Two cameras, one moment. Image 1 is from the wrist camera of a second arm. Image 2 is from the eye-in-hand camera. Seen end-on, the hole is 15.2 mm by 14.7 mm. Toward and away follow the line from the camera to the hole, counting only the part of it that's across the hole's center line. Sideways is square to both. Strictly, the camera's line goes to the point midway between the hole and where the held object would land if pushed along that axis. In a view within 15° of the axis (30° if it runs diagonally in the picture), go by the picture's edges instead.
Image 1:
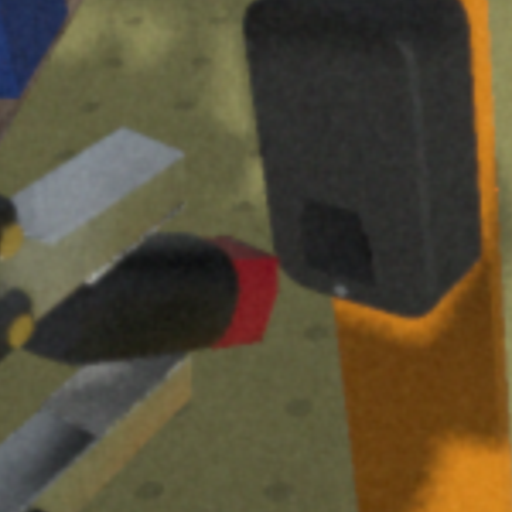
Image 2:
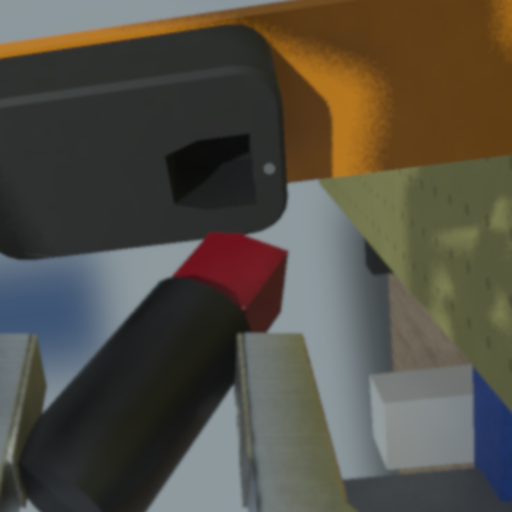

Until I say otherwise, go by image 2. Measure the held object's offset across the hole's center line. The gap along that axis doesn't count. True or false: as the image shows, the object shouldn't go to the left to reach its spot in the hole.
False
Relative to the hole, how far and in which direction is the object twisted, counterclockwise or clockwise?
It's twisted 9° clockwise.
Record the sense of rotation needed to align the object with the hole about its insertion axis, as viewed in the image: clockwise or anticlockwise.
anticlockwise
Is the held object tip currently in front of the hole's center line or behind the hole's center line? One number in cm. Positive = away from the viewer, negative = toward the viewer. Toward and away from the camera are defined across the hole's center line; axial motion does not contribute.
1.10
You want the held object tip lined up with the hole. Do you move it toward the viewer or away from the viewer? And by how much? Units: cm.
1.10 cm toward
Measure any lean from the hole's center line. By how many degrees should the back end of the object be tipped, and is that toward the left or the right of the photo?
31°, toward the right.
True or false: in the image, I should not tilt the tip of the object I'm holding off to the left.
False
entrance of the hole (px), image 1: (335, 241)
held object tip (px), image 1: (242, 286)
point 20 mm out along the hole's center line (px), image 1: (269, 303)
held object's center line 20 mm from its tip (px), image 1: (175, 292)
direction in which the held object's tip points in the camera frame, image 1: [0.41, 0.00, 0.91]
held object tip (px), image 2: (246, 267)
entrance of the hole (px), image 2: (211, 175)
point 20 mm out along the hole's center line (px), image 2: (215, 244)
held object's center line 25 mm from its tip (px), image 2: (173, 361)
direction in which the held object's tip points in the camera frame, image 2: [0.51, -0.62, 0.60]
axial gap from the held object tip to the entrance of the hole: 1.31 cm
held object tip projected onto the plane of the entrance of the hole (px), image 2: (242, 222)
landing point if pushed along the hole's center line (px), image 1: (285, 247)
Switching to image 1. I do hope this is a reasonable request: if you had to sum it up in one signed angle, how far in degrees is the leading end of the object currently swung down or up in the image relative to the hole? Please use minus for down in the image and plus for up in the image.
-19°
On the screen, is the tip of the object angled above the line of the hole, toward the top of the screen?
No
